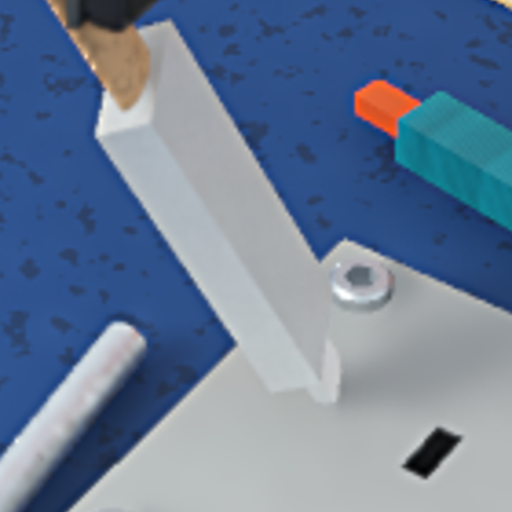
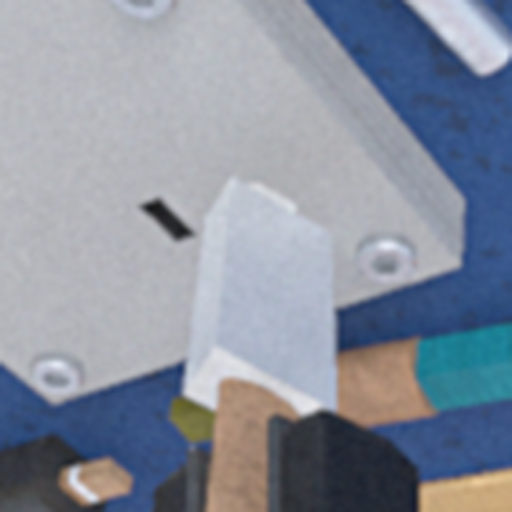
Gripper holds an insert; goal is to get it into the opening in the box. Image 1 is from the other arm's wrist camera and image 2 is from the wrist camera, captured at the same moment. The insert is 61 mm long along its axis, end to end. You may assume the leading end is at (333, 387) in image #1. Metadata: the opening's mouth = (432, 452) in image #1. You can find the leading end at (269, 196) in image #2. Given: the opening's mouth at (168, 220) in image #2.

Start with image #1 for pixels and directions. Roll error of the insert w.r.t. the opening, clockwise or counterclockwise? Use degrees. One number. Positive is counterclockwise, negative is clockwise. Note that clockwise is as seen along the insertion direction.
+26
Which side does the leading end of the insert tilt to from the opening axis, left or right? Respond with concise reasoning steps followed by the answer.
Leading end at (333, 387)
30 mm back along its center line: (191, 168)
If it were straight, that would be at (348, 118)
The difference has a component of 152.1 px left
At about 12.2 px/mm, that's 152.1 / 12.2 = 12.5 mm
Its rear end leans asin(12.5 / 30) = 25° that way, so its leading end points right
So: Right
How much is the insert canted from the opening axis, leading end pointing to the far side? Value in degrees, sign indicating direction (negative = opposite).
+8
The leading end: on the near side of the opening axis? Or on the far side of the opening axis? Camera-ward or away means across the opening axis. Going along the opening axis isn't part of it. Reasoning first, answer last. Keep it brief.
Image #1: leading end at (333, 387), opening at (432, 452)
Image #2: leading end at (269, 196), opening at (168, 220)
Let g be the gap along the axis, d the offset away from image #1's camera, and s the offset to the right in image #1
s ≈ -9.5 mm
In image #1 it looks 5.1 mm out along the axis: 0.7 g + 0.71 d + 0.02 s = 5.1
In image #2 it looks 9.3 mm across the axis (right is positive): 0.96 d - 0.28 s = 9.3
Solving: g = 0.5 mm, d = 6.9 mm
So: Far side
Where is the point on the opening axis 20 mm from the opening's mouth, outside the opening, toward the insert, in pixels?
(451, 282)
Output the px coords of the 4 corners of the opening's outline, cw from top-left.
(438, 428), (460, 438), (425, 477), (404, 466)
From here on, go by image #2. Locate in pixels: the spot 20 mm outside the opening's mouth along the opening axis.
(139, 380)
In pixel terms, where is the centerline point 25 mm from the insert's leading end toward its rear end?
(264, 311)
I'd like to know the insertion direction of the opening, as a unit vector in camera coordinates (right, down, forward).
[0.09, -0.83, 0.55]
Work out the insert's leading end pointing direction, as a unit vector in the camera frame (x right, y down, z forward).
[0.01, -0.52, 0.86]
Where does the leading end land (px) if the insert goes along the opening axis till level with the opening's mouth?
(270, 191)
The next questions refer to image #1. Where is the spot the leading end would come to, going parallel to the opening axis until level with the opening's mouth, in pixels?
(332, 392)
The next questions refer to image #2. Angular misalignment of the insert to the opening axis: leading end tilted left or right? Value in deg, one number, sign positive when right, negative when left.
-1
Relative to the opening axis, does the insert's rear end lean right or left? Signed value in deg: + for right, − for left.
+1
